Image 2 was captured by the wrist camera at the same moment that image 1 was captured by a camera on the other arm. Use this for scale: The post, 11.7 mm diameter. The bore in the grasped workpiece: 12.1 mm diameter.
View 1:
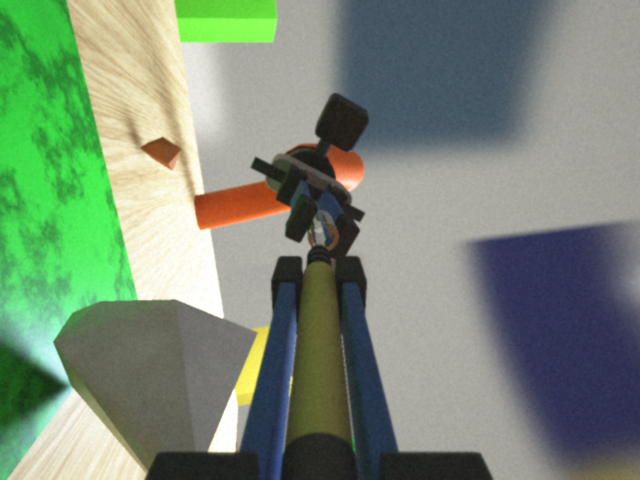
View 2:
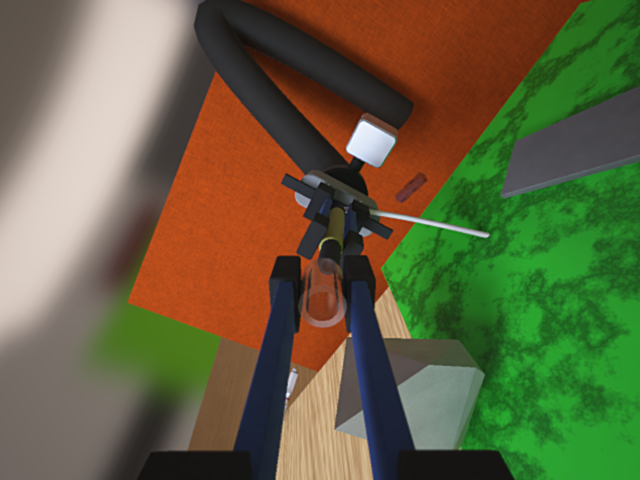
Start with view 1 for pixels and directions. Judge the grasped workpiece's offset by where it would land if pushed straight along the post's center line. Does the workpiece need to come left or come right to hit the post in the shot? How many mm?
Left, 2.5 mm
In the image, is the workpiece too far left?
No
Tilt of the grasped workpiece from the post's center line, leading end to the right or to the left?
right
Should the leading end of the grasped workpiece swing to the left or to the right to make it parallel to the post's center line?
left
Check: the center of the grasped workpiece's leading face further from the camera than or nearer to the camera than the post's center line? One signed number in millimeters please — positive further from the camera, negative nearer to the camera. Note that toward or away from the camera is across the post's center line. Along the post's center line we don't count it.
-2.0
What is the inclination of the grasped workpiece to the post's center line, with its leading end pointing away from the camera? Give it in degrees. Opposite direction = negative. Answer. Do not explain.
2
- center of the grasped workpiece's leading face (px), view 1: x=323, y=237
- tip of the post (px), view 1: x=318, y=252
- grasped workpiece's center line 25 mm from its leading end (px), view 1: x=319, y=224
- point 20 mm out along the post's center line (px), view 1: x=318, y=240
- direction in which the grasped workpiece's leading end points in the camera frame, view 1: [0.08, 0.36, -0.93]
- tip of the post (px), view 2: x=327, y=266
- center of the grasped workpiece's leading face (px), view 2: x=322, y=276
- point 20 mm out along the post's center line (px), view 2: x=324, y=283
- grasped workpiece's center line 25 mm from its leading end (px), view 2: x=322, y=304
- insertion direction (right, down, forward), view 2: [0.09, -0.32, 0.94]
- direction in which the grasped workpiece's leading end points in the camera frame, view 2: [0.01, -0.34, 0.94]
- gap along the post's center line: 18.7 mm
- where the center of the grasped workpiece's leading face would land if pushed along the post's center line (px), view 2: x=325, y=261
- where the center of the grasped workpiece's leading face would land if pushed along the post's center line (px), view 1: x=323, y=249
